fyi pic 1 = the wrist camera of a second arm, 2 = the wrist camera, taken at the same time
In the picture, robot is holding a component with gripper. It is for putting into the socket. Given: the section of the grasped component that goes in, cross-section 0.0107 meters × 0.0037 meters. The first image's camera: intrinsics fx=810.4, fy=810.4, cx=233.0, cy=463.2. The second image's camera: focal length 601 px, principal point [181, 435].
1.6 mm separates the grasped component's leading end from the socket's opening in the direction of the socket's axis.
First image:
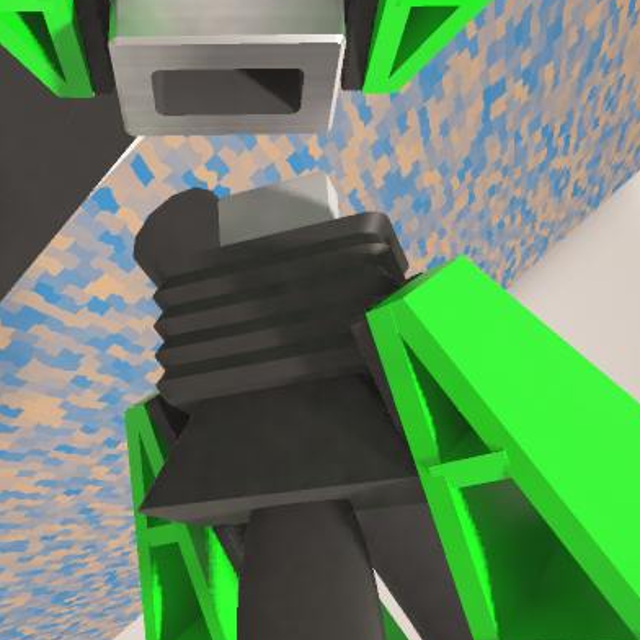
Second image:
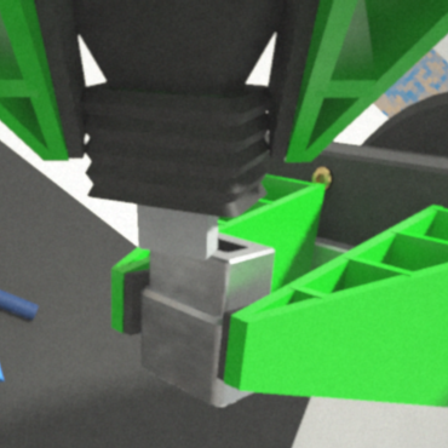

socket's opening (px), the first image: [227, 92]
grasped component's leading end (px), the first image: [276, 193]
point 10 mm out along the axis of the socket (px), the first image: [229, 199]
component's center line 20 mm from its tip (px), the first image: [291, 395]
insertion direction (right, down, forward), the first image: [-0.01, -0.96, 0.28]
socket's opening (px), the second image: [210, 241]
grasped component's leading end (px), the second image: [177, 250]
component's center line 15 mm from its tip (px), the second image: [177, 133]
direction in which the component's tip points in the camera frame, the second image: [0.00, 0.80, 0.60]
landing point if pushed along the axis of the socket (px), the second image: [177, 261]
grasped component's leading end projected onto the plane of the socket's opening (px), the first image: [276, 178]
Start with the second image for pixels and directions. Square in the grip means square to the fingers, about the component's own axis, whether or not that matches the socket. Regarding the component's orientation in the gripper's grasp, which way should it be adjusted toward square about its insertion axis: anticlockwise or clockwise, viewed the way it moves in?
Anticlockwise
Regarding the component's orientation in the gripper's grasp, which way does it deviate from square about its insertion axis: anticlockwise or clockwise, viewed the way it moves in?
Clockwise
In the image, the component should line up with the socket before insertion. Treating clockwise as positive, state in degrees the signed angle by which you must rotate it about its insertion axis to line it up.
+22°
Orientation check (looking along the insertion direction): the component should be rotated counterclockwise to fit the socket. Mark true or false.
False
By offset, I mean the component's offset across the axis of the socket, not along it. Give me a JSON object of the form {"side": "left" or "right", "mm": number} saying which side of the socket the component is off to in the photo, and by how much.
{"side": "left", "mm": 5.0}
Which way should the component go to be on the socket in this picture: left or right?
right
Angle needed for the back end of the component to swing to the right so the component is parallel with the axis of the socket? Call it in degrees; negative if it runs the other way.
1
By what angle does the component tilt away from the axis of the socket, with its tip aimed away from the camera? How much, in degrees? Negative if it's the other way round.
4
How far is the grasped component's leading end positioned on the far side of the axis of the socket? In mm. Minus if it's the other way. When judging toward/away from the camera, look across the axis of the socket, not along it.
-11.3
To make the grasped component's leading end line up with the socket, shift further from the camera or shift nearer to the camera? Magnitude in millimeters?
11.3 mm further
